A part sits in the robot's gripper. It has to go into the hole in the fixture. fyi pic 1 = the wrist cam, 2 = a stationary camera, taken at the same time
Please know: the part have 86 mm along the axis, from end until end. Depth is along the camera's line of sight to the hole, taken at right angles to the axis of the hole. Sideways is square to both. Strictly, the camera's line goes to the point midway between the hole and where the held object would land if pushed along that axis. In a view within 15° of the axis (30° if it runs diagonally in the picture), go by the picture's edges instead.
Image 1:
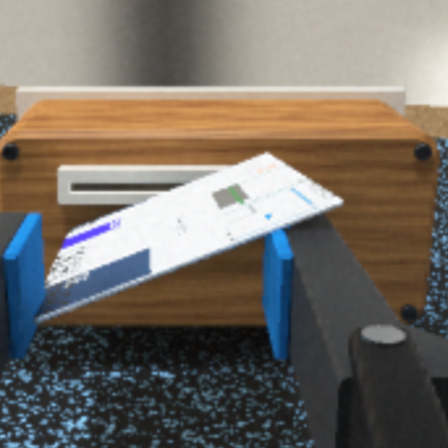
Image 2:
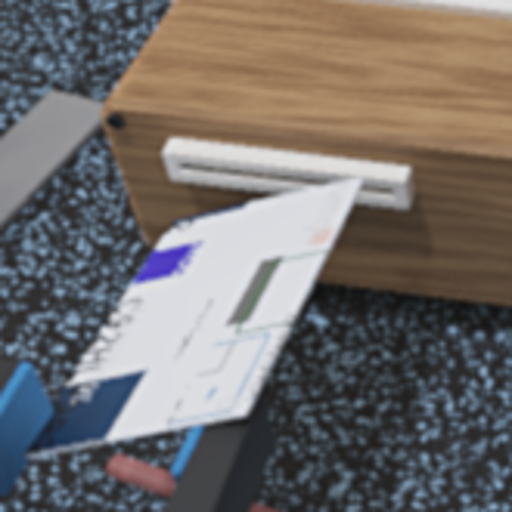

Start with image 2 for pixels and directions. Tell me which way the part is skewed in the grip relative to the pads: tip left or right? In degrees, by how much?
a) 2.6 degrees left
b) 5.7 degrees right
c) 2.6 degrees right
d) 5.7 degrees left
a
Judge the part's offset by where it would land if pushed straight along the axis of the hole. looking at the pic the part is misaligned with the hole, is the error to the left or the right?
to the left
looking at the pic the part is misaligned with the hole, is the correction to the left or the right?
to the right
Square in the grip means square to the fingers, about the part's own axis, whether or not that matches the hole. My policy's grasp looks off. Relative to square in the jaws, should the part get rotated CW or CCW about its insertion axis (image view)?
CW
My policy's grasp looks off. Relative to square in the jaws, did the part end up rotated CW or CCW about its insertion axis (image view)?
CCW
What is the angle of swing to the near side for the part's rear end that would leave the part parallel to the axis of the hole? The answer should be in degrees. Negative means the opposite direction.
-7.9
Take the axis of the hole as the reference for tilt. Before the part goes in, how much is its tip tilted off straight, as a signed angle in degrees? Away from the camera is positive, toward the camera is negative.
+7.9°
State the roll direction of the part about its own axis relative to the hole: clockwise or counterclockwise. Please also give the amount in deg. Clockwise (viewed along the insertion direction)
20.9 degrees counterclockwise
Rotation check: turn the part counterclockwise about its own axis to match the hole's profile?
no
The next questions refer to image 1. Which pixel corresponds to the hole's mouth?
[174, 187]
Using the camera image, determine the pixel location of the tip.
[169, 192]
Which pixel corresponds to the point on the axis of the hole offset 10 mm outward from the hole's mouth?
[174, 197]
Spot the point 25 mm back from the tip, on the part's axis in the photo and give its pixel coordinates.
[172, 207]
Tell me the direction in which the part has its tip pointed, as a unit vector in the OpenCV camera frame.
[-0.04, -0.18, 0.98]
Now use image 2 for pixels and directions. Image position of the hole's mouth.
[286, 180]
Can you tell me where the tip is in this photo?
[268, 200]
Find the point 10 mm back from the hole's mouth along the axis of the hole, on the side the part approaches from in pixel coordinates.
[272, 206]
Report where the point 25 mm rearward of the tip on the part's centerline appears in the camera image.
[233, 259]
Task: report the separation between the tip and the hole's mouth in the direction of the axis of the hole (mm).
9
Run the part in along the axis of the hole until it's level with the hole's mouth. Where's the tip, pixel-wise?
[280, 177]
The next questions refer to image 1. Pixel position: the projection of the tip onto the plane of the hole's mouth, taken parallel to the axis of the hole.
[169, 184]
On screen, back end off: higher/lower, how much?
Higher, 7.6°
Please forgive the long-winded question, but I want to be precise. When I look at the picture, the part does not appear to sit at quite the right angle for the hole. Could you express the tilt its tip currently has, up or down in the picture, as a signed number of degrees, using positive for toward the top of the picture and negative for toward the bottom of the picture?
-7.6°
